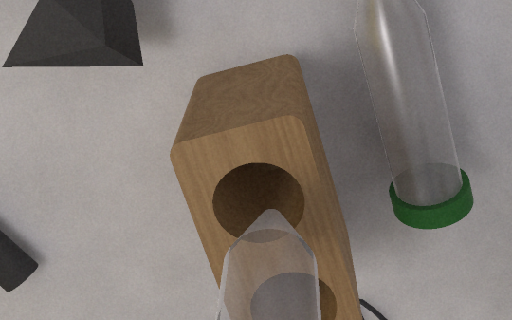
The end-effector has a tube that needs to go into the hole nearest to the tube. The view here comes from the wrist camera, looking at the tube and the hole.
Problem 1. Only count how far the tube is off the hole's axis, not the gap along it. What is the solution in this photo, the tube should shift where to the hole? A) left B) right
A
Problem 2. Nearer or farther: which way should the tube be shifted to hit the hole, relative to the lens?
Nearer
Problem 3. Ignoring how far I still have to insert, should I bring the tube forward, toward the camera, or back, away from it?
I should bring it forward.
